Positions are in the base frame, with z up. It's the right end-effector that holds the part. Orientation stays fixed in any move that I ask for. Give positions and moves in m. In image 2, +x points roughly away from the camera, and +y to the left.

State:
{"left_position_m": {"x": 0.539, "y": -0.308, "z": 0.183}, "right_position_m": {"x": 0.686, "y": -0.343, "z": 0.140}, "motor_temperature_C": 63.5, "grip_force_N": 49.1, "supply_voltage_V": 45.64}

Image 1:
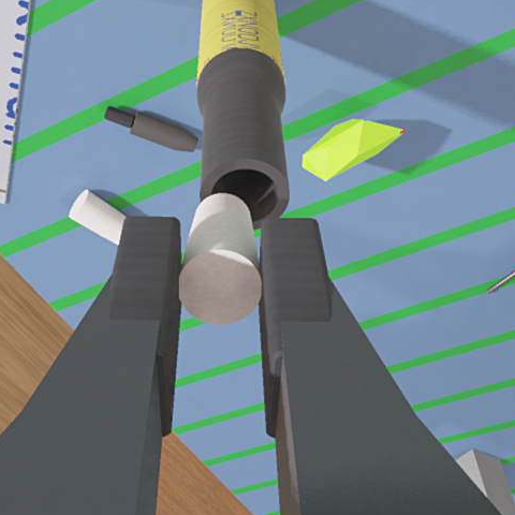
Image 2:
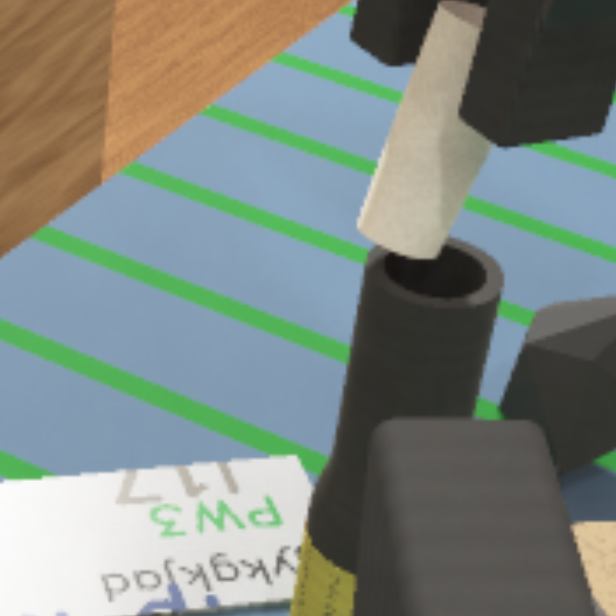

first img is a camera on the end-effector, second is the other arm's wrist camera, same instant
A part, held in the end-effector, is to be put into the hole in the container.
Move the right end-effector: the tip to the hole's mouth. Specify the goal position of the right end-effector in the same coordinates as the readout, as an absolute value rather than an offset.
{"x": 0.685, "y": -0.348, "z": 0.137}
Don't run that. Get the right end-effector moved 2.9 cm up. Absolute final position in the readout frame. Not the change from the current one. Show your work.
Now at {"x": 0.686, "y": -0.343, "z": 0.140}
Move by {"x": 0.000, "y": 0.000, "z": 0.029}
x: 0.686 + 0.000 = 0.686
y: -0.343 + 0.000 = -0.343
z: 0.140 + 0.029 = 0.169
Answer: {"x": 0.686, "y": -0.343, "z": 0.169}
